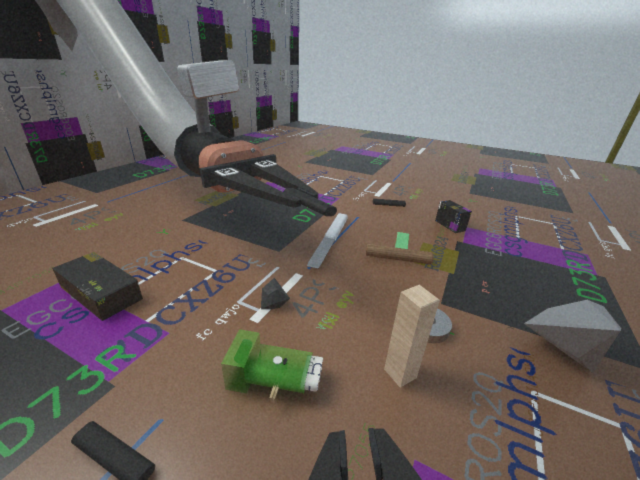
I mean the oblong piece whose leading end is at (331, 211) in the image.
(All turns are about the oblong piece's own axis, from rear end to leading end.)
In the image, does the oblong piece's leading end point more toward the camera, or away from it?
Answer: Toward

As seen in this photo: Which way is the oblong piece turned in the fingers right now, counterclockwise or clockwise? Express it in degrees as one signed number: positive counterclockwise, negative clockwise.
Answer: -14
